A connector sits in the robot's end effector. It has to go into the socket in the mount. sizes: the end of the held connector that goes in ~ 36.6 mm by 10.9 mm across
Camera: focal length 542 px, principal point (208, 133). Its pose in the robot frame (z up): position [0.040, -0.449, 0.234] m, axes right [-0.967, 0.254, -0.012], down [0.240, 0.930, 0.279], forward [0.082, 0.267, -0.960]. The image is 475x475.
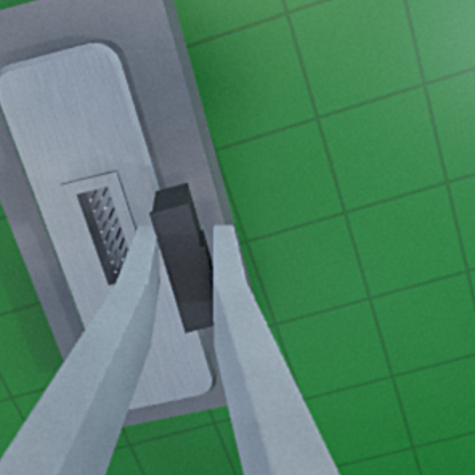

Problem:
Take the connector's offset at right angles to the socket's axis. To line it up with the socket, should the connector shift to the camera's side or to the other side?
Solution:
the other side
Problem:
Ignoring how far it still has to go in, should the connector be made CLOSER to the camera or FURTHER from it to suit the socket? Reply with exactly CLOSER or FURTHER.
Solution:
FURTHER
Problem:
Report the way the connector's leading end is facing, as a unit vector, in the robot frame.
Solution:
[0.08, 0.08, -0.99]
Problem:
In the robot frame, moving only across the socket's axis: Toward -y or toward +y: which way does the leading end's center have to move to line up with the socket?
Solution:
-y
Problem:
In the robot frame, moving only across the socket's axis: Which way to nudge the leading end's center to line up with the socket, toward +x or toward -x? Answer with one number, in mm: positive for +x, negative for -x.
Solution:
29.2
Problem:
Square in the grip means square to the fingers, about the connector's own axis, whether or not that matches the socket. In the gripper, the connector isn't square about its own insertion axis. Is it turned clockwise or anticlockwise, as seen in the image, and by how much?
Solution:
anticlockwise, 15°
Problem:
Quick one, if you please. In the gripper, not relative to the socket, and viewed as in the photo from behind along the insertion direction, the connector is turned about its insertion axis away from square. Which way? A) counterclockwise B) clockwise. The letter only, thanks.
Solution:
A
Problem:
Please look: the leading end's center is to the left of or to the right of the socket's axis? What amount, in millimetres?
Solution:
Right, 26.1 mm
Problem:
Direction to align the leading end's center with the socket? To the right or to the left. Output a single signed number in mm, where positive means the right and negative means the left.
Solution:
-26.1
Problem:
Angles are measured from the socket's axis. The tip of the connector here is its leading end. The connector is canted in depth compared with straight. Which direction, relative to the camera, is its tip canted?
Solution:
Away from the camera
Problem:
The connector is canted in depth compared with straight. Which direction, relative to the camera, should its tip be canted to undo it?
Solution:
Toward the camera
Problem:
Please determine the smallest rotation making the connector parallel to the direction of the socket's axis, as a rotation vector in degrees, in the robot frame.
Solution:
[-5, 4, 0]
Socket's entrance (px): (108, 237)
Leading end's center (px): (186, 237)
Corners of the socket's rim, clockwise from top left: (75, 194), (107, 186), (138, 278), (108, 285)
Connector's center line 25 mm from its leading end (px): (186, 269)
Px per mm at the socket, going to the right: 2.8
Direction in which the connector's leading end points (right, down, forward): [-0.04, -0.18, 0.98]
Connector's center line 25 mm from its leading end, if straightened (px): (182, 277)
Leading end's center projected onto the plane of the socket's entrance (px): (188, 222)
